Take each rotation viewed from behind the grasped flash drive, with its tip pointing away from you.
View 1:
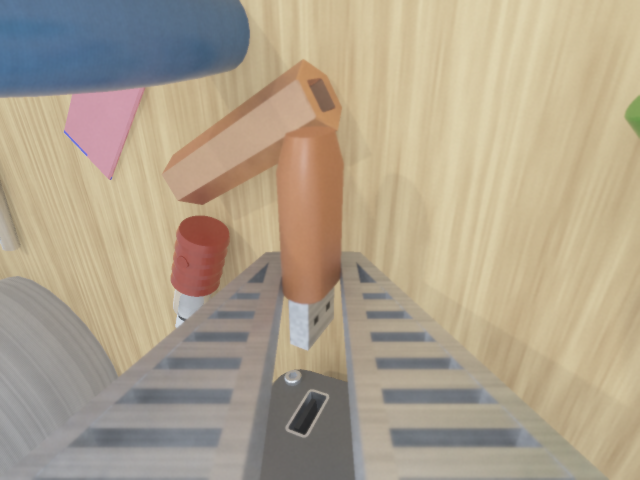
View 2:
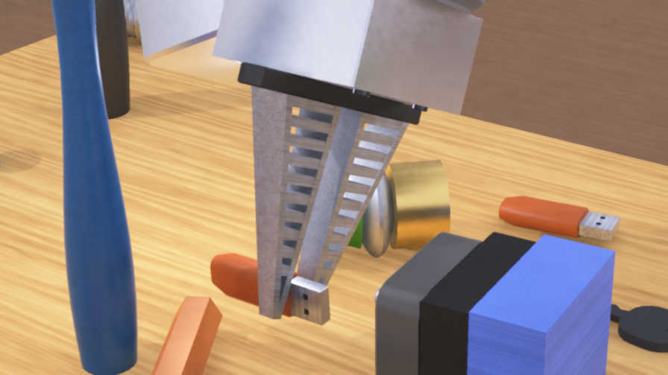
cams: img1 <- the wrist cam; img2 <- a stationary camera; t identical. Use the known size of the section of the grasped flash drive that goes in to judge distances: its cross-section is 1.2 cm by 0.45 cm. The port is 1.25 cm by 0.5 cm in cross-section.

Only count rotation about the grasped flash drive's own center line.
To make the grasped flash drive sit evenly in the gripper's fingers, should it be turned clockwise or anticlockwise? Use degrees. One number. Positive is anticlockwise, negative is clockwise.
28
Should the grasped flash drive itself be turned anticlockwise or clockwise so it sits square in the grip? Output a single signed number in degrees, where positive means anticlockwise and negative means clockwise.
28
